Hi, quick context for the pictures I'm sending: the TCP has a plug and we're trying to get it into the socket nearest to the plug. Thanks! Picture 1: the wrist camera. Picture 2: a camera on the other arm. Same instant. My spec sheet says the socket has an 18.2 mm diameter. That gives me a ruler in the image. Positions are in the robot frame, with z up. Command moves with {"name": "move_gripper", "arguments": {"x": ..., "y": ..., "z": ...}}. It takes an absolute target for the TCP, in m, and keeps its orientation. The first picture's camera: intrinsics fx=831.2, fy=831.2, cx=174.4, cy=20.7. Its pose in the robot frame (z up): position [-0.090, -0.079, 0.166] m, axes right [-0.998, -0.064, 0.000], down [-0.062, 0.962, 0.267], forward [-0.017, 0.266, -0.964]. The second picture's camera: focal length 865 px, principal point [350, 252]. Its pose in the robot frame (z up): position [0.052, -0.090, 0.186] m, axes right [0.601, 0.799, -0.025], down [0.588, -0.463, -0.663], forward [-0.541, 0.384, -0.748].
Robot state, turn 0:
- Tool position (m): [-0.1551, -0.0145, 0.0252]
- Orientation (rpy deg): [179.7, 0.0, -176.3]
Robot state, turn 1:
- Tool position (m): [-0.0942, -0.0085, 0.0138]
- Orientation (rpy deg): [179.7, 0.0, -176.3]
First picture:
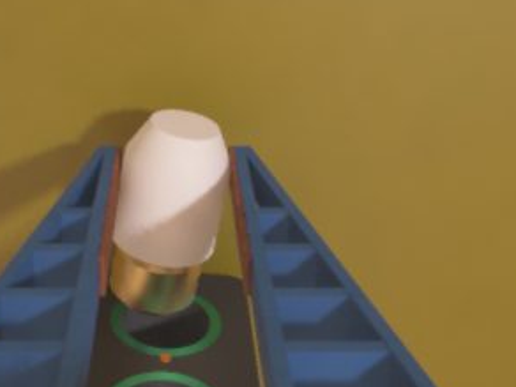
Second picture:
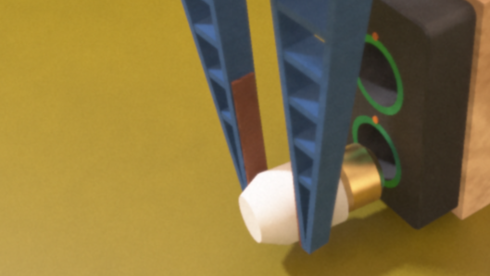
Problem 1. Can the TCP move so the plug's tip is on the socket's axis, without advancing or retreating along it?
{"name": "move_gripper", "arguments": {"x": -0.0977, "y": -0.0085, "z": 0.0156}}

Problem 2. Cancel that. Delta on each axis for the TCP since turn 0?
[0.0609, 0.0060, -0.0114]
